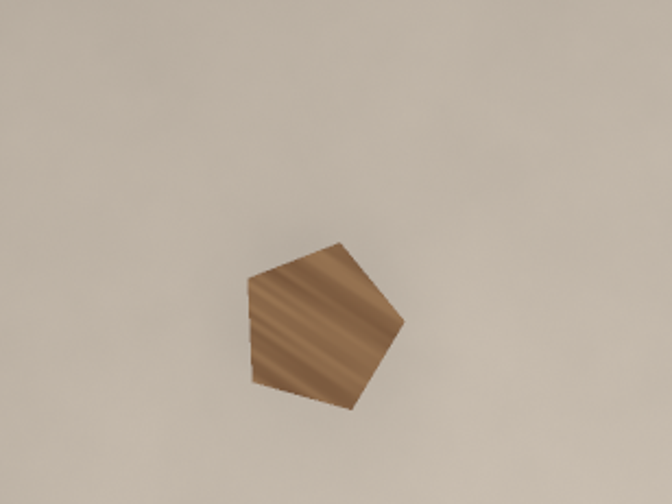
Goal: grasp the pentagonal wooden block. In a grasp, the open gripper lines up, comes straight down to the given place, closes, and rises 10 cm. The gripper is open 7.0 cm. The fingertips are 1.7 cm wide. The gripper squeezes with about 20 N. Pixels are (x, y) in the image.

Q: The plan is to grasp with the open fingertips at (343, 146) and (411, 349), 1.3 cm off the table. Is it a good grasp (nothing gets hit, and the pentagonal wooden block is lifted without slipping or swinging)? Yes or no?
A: No
